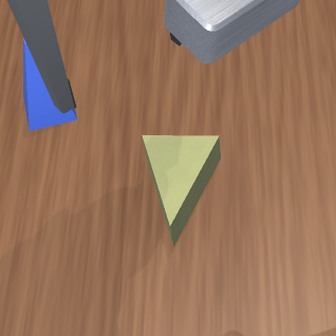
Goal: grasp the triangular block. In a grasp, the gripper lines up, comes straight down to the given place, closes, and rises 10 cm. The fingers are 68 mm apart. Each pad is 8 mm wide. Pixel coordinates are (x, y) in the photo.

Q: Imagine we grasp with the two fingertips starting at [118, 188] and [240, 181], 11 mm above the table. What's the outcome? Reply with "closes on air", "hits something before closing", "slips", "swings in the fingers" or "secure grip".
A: secure grip
